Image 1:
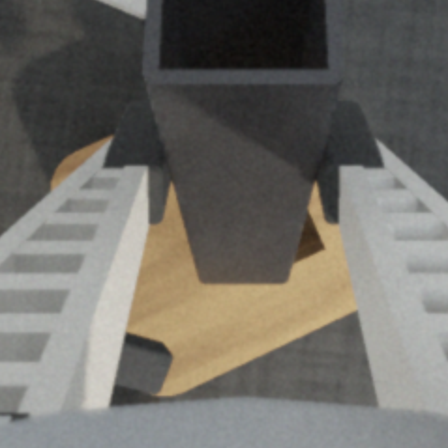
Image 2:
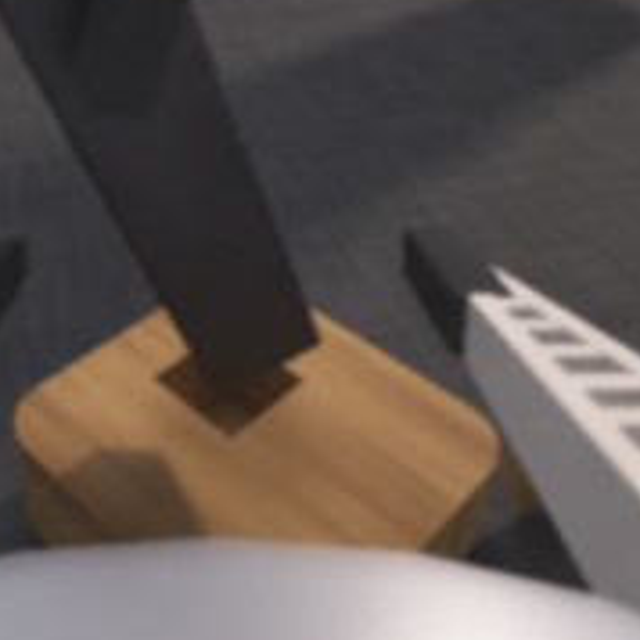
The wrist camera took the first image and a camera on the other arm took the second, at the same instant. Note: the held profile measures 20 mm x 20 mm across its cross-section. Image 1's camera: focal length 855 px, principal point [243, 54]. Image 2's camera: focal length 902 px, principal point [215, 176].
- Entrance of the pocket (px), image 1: [271, 228]
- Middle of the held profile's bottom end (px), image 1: [243, 238]
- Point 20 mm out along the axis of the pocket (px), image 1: [279, 242]
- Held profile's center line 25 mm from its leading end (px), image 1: [243, 210]
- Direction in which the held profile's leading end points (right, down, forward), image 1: [0.00, 0.42, 0.91]
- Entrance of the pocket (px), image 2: [228, 379]
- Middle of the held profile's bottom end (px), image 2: [246, 329]
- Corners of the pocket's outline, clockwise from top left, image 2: [152, 378], [227, 326], [305, 380], [230, 439]
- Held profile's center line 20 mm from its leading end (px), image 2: [211, 255]
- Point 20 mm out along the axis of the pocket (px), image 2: [233, 297]
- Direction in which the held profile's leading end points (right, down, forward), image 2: [0.30, 0.69, 0.66]
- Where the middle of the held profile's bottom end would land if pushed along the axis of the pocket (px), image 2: [241, 410]
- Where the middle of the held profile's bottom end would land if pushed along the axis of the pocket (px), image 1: [238, 225]
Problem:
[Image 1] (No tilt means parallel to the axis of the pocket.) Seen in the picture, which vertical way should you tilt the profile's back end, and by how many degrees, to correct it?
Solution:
Down, 22°
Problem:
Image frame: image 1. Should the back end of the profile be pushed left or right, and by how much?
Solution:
Right, 3°
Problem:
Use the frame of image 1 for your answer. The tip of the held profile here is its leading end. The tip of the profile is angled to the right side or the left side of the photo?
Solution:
It is angled to the right side.
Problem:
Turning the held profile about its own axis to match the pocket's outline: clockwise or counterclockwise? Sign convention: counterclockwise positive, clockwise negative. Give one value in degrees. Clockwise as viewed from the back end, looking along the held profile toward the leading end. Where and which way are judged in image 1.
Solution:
+25
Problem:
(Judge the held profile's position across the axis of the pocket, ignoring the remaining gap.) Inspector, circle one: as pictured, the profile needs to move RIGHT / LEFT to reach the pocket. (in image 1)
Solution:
Right
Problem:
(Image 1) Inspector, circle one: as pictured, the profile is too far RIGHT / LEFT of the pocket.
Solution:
Left
